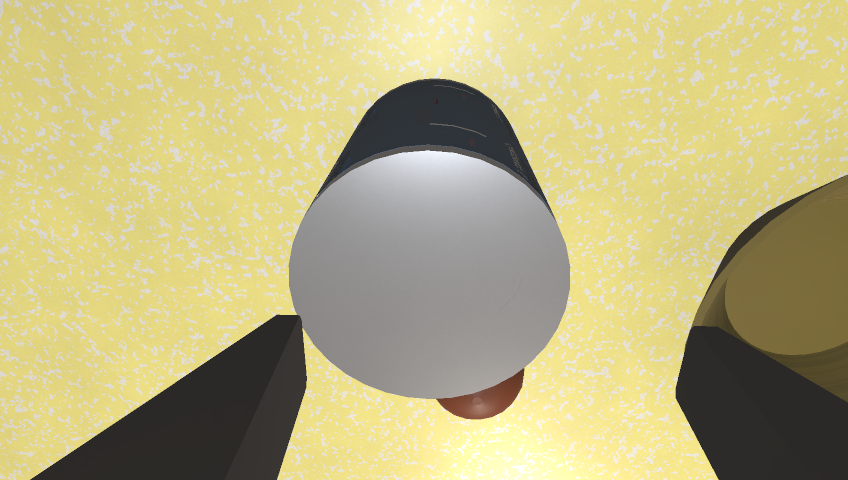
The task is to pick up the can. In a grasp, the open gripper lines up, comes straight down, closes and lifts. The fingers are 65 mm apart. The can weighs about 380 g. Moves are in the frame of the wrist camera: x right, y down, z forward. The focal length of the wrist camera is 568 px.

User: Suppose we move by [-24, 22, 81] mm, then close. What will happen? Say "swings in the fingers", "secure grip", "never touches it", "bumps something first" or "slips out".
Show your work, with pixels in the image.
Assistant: Open fingertips: [282, 368] and [488, 374]
Their height above the table: 95 mm
Way in: a finger hits the can at [493, 385].
Answer: bumps something first
